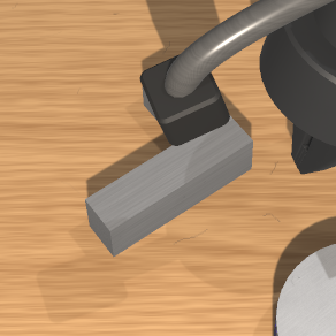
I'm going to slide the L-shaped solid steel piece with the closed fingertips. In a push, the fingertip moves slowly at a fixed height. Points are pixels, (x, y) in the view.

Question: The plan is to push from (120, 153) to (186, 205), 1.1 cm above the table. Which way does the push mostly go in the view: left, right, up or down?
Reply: right

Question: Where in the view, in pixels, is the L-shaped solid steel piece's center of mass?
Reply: (175, 157)

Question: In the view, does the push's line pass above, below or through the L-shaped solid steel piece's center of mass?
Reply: Below it

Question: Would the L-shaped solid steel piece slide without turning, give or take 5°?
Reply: No.
